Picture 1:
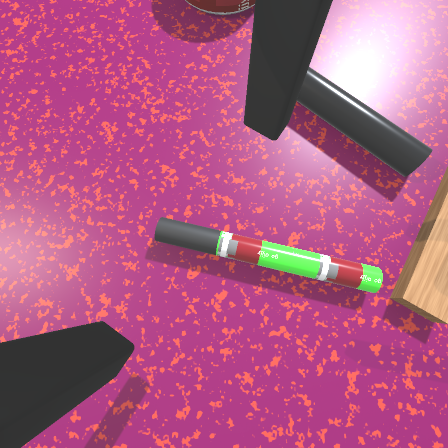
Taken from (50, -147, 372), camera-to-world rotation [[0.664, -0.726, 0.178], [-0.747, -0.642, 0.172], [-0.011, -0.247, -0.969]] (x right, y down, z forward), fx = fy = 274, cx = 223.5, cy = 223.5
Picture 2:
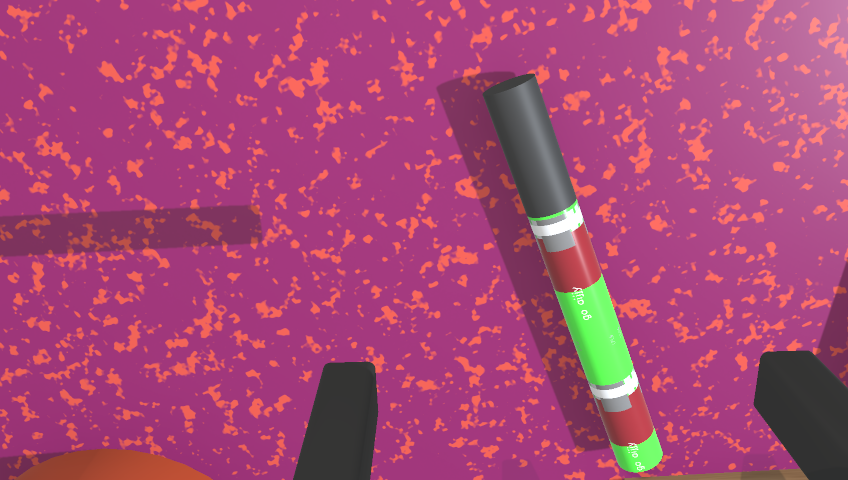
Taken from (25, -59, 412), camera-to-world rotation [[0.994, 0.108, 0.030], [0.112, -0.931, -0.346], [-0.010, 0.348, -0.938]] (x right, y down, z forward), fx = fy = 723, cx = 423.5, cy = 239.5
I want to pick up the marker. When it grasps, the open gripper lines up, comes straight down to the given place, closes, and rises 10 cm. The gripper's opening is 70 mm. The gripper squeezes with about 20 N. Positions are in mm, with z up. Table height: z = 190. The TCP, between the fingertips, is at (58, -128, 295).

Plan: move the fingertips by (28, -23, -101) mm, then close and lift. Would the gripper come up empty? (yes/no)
no

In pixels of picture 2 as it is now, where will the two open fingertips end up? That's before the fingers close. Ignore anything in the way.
(476, 291) and (689, 286)

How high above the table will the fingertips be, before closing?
4 mm
